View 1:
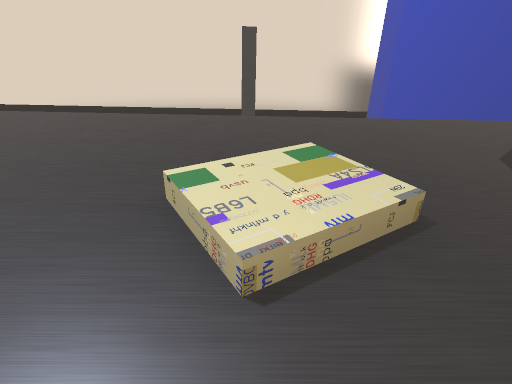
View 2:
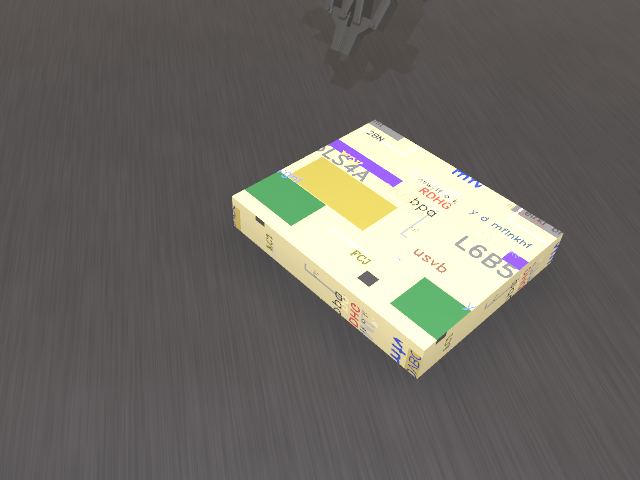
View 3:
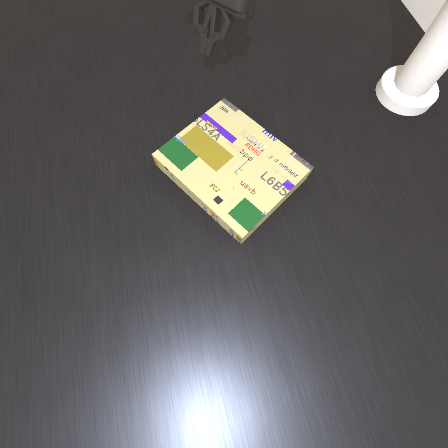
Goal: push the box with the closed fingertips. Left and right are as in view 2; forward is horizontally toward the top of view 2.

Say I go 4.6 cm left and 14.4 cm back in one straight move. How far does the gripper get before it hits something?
All the way
